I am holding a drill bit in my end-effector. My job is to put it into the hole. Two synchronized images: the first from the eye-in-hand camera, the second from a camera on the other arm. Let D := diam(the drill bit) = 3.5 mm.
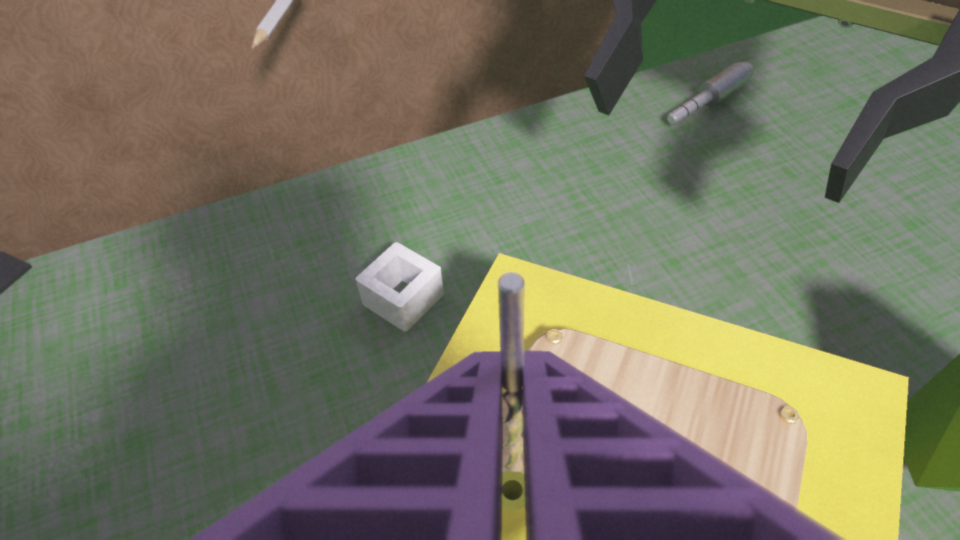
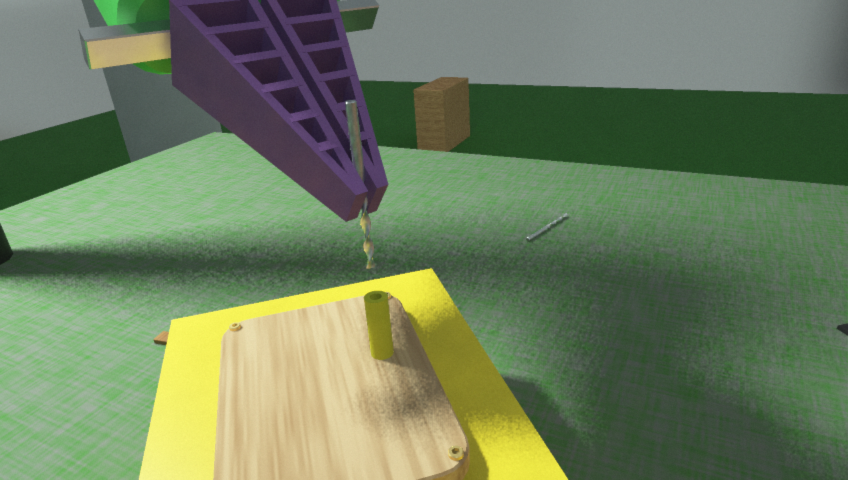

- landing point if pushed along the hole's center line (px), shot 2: (374, 296)
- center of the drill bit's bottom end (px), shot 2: (371, 267)
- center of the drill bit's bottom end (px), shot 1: (513, 467)
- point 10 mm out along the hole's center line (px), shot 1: (512, 469)
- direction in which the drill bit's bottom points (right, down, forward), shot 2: [0.07, 0.90, 0.44]
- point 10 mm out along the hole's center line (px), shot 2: (372, 271)
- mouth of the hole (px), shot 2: (375, 296)
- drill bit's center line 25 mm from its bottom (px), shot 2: (362, 199)
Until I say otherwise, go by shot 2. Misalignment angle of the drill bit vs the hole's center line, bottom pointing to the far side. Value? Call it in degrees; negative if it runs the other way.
0
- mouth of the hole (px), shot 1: (512, 489)
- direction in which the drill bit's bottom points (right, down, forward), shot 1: [0.04, 0.64, 0.77]
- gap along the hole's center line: 12 mm
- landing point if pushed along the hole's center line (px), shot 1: (513, 492)
